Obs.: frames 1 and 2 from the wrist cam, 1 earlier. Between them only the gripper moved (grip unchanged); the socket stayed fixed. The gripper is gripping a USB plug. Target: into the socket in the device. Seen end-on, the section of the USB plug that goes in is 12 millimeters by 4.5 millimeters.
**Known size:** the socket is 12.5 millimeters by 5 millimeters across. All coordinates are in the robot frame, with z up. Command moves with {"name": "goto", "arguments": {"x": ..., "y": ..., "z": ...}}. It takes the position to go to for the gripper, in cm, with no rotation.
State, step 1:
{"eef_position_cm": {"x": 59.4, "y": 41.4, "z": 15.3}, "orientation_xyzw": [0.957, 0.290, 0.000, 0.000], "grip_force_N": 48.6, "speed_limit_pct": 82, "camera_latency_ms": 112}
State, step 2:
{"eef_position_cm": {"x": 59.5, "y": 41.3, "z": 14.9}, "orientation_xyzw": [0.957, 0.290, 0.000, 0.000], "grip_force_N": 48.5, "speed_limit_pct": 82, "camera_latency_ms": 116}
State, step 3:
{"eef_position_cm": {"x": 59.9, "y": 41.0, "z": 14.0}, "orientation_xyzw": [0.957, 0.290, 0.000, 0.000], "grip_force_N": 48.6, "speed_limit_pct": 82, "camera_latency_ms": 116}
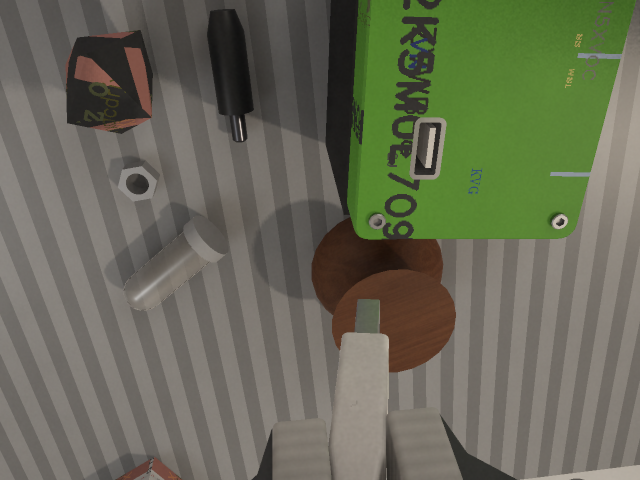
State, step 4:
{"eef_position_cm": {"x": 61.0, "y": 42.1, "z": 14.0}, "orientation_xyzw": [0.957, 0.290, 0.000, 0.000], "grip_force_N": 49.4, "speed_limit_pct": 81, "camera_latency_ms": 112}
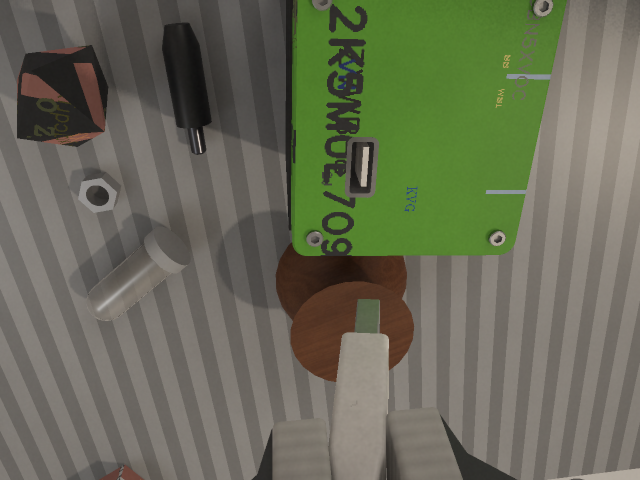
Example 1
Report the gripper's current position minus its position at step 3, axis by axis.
{"x": 1.1, "y": 1.1, "z": 0.0}

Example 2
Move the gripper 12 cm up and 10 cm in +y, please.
{"name": "goto", "arguments": {"x": 61.0, "y": 52.1, "z": 26.0}}
